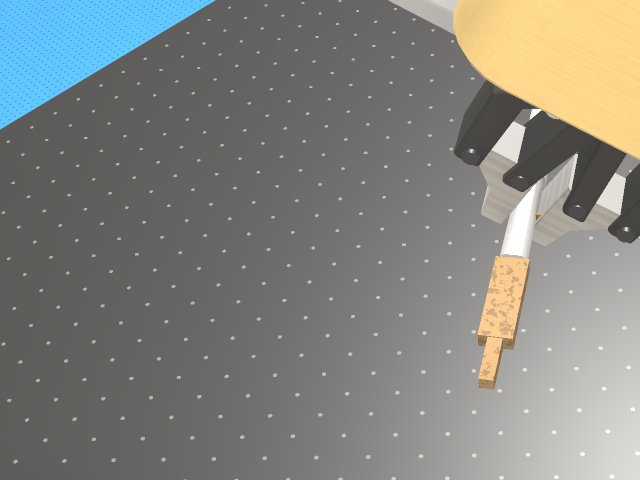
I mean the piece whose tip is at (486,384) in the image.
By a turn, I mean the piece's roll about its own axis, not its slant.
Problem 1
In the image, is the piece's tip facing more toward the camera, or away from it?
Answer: toward
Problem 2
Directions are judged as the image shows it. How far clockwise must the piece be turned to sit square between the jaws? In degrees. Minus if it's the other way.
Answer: 31
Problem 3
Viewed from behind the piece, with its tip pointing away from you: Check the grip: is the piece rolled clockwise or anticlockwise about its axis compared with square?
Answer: clockwise
